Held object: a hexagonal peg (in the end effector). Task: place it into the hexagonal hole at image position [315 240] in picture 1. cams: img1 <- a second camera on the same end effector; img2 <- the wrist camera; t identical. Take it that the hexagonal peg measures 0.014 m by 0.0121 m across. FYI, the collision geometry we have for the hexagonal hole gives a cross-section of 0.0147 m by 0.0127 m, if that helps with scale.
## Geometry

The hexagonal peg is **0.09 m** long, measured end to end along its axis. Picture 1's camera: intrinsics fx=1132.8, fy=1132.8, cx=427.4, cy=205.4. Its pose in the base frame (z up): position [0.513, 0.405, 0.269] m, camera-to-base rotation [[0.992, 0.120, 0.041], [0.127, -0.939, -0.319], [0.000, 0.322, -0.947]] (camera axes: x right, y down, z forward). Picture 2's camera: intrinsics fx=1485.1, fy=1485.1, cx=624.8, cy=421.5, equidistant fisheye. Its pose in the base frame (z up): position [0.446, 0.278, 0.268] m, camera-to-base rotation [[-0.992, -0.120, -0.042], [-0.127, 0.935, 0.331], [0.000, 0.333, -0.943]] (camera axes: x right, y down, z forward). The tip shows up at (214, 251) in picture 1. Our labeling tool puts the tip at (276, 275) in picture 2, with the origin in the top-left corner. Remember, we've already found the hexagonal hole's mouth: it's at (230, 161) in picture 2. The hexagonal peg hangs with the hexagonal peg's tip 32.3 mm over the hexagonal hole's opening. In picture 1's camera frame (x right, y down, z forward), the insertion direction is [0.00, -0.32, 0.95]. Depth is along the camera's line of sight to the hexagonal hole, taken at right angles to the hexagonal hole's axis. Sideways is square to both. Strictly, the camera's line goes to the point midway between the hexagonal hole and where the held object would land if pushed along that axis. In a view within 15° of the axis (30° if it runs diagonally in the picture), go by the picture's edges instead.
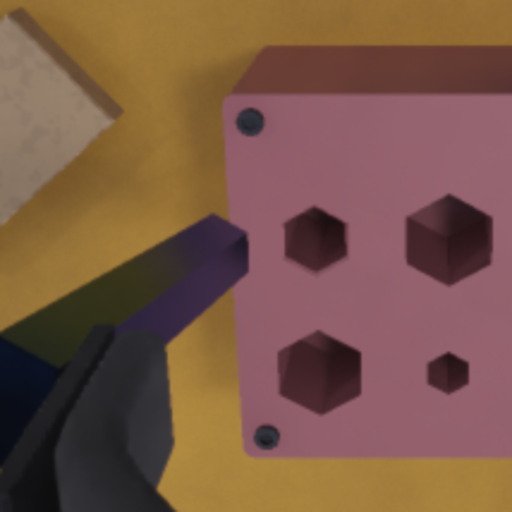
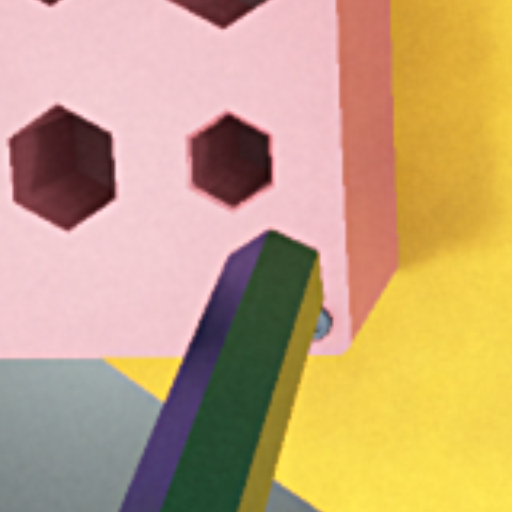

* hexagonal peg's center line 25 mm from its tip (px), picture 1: (176, 278)
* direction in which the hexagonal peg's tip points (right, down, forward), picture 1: [0.05, -0.13, 0.99]
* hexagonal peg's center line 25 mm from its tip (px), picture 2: (243, 368)
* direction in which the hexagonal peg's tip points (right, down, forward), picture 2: [-0.05, -0.52, 0.86]
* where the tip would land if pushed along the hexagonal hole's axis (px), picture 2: (324, 224)
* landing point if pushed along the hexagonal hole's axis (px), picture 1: (243, 194)
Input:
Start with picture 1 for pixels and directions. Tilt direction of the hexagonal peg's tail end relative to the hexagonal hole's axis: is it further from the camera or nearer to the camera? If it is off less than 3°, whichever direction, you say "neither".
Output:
nearer
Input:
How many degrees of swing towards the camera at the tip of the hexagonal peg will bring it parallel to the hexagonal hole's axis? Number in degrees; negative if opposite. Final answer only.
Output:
9.8
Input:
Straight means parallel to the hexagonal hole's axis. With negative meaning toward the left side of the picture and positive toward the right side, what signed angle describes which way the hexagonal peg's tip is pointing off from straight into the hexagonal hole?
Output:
+6.8°
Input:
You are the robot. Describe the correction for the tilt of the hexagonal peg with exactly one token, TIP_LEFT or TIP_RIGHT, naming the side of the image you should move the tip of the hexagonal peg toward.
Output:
TIP_LEFT
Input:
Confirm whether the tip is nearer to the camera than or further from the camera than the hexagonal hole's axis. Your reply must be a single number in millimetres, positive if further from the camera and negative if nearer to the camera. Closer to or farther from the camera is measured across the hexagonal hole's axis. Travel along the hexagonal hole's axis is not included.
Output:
-4.1
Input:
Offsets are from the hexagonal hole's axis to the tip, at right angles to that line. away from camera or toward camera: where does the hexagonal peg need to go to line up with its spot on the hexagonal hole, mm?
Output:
away from camera, 4.1 mm
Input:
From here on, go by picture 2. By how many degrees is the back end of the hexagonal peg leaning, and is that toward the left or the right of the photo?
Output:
2.8°, toward the right.
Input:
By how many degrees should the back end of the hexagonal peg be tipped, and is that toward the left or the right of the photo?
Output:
2.8°, toward the left.
